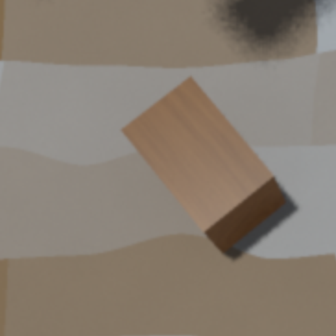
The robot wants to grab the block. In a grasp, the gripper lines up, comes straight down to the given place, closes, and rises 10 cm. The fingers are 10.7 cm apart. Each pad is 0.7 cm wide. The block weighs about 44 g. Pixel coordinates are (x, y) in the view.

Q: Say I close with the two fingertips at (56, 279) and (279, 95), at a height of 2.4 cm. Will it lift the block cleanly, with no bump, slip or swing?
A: Yes
